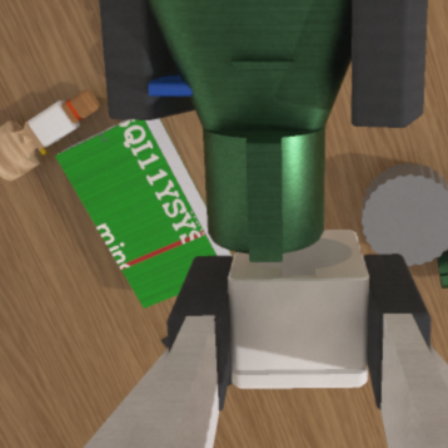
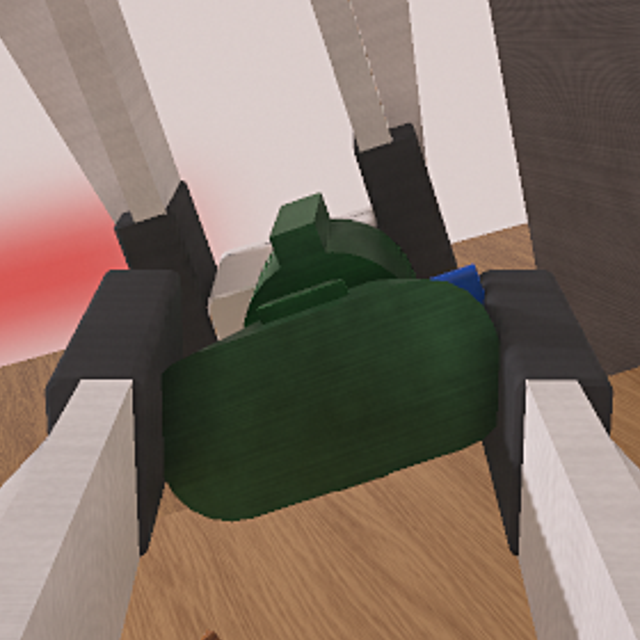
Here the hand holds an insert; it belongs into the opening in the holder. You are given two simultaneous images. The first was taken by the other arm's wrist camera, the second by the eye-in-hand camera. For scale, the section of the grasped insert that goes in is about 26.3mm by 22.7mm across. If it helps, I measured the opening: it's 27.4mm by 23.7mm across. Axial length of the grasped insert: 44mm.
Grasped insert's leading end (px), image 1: (266, 233)
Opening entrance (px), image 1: (298, 251)
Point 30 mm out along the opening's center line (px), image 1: (296, 113)
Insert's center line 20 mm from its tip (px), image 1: (264, 131)
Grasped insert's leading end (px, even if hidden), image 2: (338, 295)
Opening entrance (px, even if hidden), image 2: (329, 378)
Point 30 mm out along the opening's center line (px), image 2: (328, 471)
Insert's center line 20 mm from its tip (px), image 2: (333, 337)
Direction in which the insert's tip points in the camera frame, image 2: [0.03, -0.19, 0.98]
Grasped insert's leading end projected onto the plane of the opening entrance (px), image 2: (337, 275)
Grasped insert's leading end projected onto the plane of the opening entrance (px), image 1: (267, 275)
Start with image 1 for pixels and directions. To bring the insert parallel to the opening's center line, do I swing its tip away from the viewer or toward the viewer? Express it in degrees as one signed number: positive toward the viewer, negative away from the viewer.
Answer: 5
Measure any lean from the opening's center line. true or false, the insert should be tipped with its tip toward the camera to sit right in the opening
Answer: true
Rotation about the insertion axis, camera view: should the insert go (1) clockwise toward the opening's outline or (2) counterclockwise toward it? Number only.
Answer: 1
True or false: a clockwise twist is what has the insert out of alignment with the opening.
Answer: False
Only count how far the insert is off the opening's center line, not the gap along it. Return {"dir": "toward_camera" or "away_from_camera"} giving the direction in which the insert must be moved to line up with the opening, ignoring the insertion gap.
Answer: {"dir": "away_from_camera"}
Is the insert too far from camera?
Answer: No
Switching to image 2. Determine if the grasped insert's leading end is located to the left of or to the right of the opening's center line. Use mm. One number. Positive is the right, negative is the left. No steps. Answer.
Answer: 1
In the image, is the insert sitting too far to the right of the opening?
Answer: Yes
